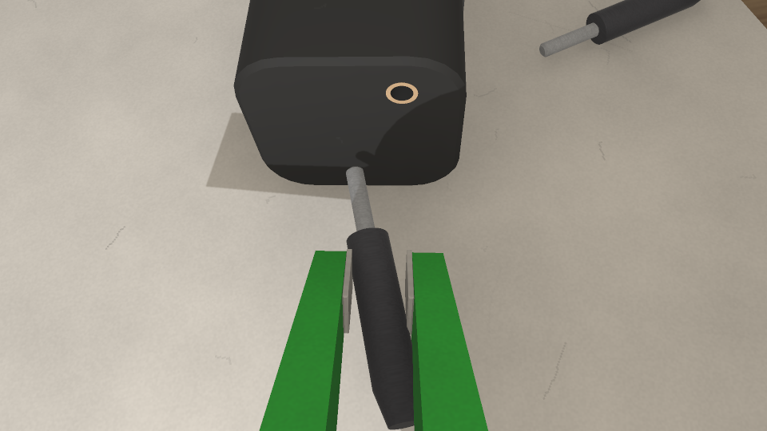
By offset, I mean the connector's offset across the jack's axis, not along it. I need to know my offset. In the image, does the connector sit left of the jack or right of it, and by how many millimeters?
Left of it, 9.4 mm

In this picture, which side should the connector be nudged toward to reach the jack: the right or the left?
It should be nudged toward the right.

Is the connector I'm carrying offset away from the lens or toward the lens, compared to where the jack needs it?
It's offset away from the lens.

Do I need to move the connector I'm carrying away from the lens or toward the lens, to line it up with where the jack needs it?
I need to move it toward the lens.

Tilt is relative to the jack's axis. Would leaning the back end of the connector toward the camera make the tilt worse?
Yes

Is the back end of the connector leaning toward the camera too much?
Yes

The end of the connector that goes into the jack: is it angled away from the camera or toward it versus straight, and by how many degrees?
Away from the camera, 3°

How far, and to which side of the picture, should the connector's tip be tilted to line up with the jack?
12° to the right
